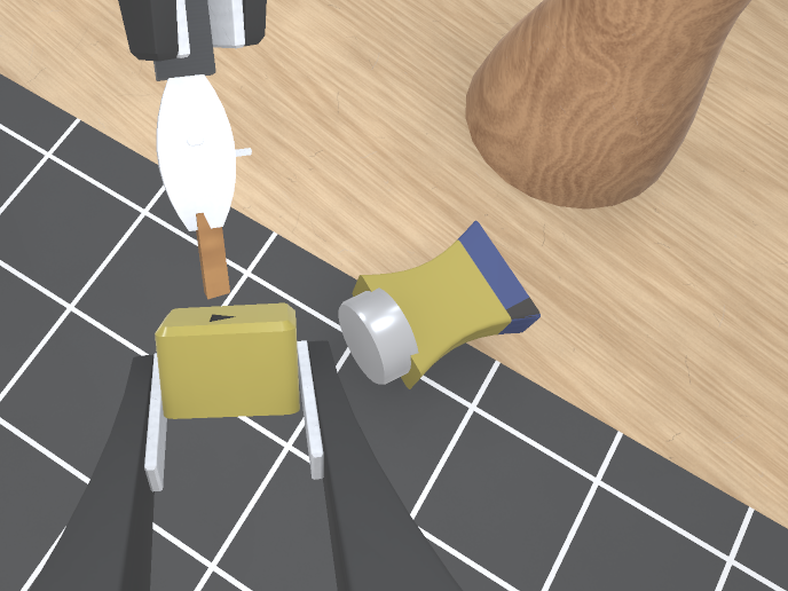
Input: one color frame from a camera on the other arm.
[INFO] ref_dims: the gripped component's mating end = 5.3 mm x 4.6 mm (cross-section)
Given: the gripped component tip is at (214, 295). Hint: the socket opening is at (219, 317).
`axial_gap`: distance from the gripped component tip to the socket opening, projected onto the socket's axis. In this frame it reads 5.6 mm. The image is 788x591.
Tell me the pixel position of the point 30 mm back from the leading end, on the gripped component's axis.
(192, 126)
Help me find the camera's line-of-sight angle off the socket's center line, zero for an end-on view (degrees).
75.9°
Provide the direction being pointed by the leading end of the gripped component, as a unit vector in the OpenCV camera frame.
[0.12, 0.95, 0.29]
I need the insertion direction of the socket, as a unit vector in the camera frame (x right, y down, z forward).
[0.07, 0.96, 0.28]
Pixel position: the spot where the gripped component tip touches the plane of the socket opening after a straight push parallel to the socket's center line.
(216, 324)
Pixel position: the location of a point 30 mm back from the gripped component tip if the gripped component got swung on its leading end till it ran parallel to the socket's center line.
(200, 125)
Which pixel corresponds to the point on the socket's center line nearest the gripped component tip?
(217, 289)
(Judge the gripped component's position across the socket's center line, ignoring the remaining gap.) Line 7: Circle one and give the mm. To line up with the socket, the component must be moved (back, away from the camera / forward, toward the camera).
Back, away from the camera, 5 mm
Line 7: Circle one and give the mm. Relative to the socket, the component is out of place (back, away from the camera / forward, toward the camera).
Forward, toward the camera, 5 mm
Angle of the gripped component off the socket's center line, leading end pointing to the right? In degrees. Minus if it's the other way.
2.9
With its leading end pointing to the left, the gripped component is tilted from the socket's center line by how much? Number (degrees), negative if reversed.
-2.9
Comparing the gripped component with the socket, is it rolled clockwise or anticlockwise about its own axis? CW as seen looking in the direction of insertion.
Anticlockwise
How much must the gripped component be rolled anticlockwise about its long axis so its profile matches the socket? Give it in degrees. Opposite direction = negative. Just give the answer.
-12.5
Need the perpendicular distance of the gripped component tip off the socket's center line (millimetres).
5 mm
